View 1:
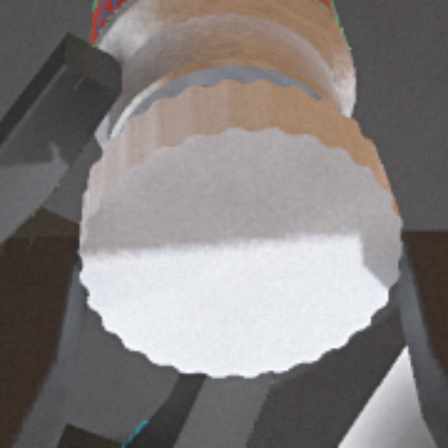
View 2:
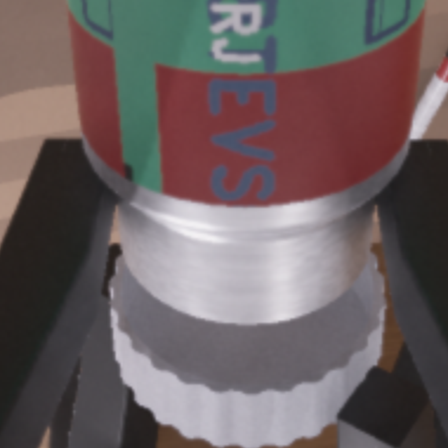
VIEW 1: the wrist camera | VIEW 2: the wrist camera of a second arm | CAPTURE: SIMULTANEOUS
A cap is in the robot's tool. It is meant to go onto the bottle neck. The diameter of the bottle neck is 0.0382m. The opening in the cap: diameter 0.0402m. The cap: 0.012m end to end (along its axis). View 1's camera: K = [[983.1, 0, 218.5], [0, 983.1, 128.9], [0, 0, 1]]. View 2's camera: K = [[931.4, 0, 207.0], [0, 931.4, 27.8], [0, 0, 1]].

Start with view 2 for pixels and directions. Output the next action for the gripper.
It's lined up and straight, so guide it straight on.
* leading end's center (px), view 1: (236, 210)
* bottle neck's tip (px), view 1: (230, 170)
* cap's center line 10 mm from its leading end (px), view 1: (241, 255)
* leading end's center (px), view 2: (246, 280)
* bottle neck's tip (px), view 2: (245, 231)
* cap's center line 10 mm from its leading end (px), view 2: (246, 325)
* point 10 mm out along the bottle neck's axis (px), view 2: (245, 279)
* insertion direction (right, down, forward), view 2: [-0.02, -0.87, -0.50]
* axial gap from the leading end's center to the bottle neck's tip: 10.6 mm
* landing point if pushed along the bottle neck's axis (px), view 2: (246, 229)
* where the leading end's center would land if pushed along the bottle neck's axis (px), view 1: (230, 167)
